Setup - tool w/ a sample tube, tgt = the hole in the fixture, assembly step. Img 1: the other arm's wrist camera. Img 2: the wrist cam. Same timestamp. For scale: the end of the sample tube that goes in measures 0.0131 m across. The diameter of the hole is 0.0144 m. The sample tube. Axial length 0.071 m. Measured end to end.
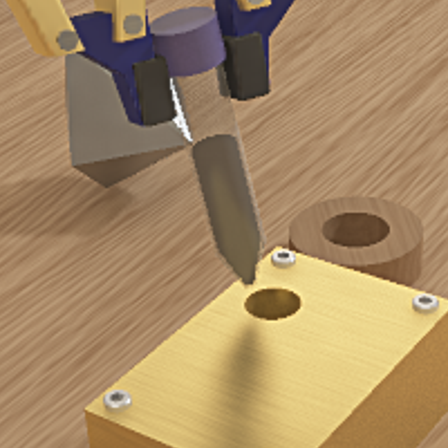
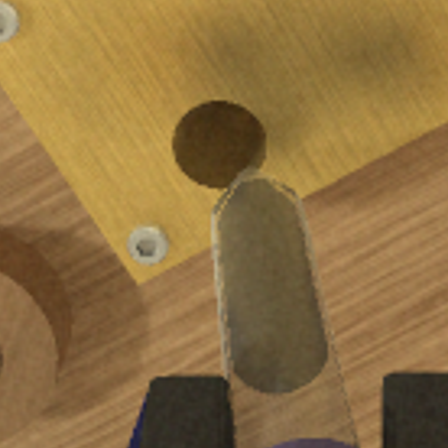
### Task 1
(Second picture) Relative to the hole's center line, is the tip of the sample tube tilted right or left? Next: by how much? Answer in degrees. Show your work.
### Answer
Tip at (251, 176)
50 mm back along its center line: (290, 422)
If it were straight, that would be at (224, 384)
The difference has a component of 72.6 px right
At about 9.65 px/mm, that's 72.6 / 9.65 = 7.5 mm
Its back end leans asin(7.5 / 50) = 9° that way, so its tip points left
Answer: Left, 9°

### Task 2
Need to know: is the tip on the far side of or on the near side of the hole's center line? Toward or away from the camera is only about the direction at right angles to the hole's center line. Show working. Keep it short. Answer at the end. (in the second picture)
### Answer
The second picture: tip at (251, 176), hole at (219, 145)
The first picture: tip at (249, 284), hole at (272, 303)
Let g be the gap along the axis, d the offset away from the second picture's camera, and s the offset to the right in the second picture
s ≈ 5.3 mm
In the second picture it looks 3.5 mm out along the axis: 0.4 g + 0.91 d - 0.04 s = 3.5
In the first picture it looks 4.9 mm out along the axis: 0.83 g + 0.54 d - 0.15 s = 4.9
Solving: g = 5.9 mm, d = 1.5 mm
Answer: Far side

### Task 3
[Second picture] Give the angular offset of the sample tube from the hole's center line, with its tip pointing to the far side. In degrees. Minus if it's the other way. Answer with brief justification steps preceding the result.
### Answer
Tip at (251, 176)
50 mm back along its center line: (290, 422)
If it were straight, that would be at (224, 384)
The difference has a component of 32.4 px to the far side
At about 8.44 px/mm, that's 32.4 / 8.44 = 3.8 mm
Its back end leans asin(3.8 / 50) = 4° that way, so its tip points to the near side
Answer: -4

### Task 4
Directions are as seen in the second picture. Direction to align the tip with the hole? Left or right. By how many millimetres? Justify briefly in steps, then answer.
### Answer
Tip at (251, 176), hole at (219, 145)
Gap along the axis ≈ 5.9 mm
Pushed straight in, it lands at (253, 159)
Its miss has a component of 35.3 px right
Scale that way ≈ 6.62 px/mm
Offset = 35.3 / 6.62 = 5.3 mm
Answer: Left, 5.3 mm
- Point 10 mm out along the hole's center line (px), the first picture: (271, 270)
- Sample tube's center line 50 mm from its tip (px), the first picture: (203, 104)
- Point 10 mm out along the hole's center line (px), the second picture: (214, 173)
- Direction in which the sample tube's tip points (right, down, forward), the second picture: [-0.14, -0.34, 0.93]
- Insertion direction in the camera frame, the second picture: [-0.01, -0.25, 0.97]
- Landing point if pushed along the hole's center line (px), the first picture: (250, 304)

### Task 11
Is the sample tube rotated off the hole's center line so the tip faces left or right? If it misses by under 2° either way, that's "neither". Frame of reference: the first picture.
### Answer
Right

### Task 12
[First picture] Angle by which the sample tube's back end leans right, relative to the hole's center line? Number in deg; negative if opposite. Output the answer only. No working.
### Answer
-10
